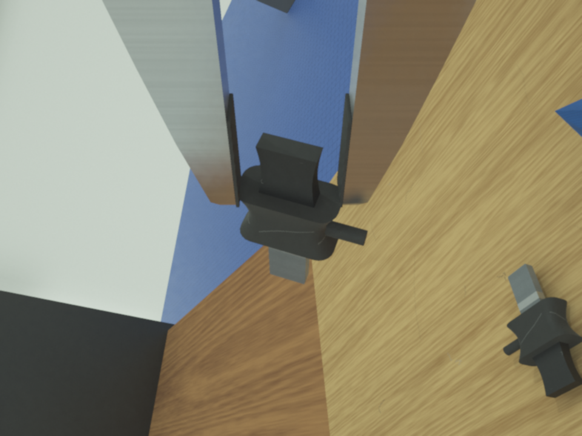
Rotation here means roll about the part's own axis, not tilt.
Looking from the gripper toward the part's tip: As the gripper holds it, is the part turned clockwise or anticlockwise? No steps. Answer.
clockwise
